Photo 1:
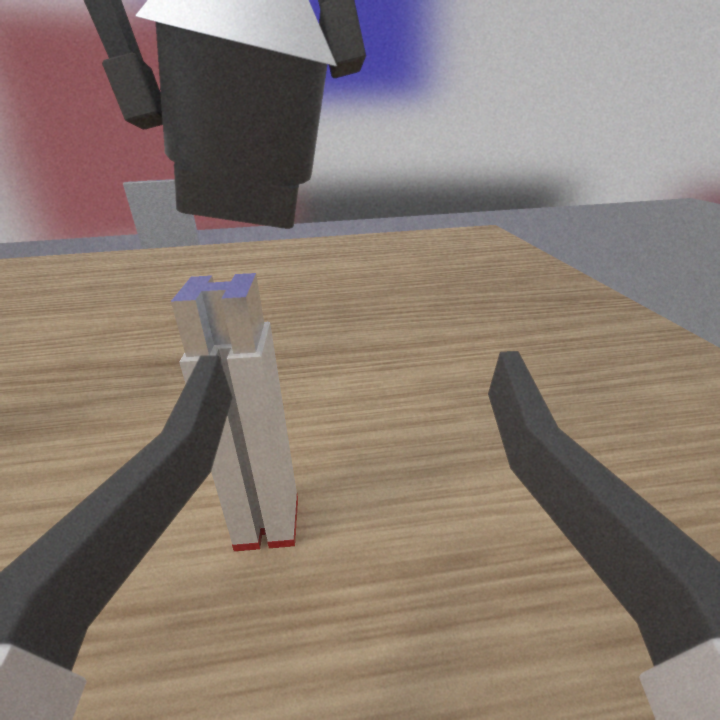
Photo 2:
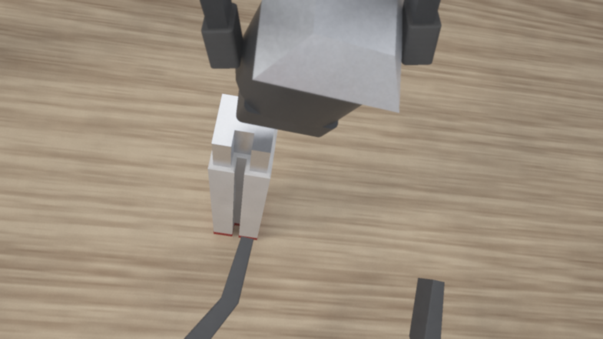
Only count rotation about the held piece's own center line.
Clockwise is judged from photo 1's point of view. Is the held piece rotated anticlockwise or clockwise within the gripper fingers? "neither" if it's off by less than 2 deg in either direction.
clockwise
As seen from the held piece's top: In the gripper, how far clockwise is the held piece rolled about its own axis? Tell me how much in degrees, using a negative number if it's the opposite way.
5.2
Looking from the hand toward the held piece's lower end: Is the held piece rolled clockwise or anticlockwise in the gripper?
clockwise
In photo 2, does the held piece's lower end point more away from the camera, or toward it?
away
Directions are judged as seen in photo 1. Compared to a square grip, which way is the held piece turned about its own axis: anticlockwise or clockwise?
clockwise
